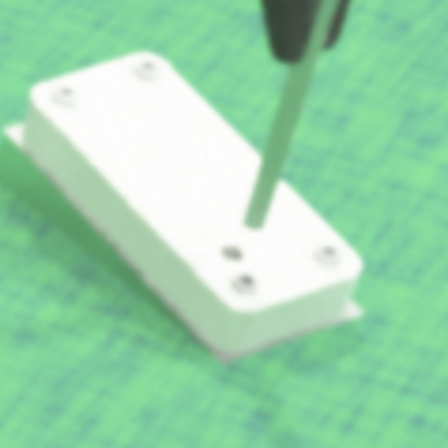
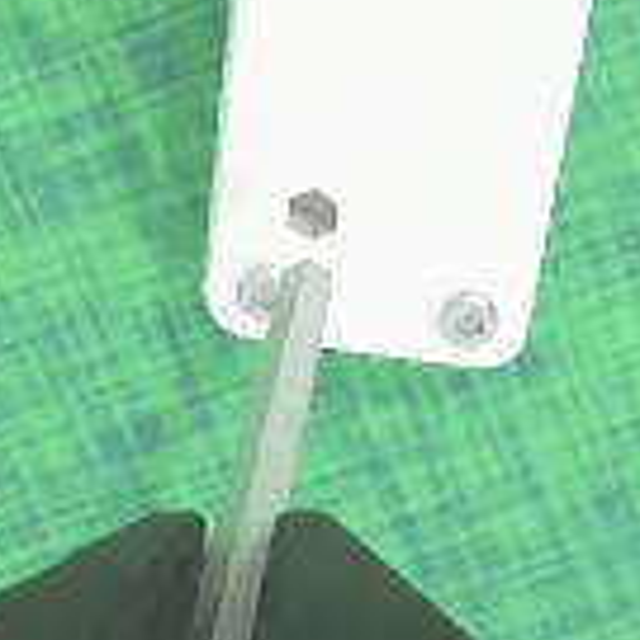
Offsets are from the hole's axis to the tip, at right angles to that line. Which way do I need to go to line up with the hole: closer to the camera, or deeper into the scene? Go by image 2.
Closer to the camera.

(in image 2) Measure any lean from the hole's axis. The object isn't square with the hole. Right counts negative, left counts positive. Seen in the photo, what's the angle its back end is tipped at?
2.5°

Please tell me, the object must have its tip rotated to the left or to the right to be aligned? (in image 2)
To the left.

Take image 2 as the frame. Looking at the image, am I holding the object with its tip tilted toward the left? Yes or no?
No

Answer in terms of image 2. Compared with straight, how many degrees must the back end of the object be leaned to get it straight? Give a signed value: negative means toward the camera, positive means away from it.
-1.5°

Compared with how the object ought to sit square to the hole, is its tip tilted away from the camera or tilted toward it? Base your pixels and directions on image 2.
Toward it
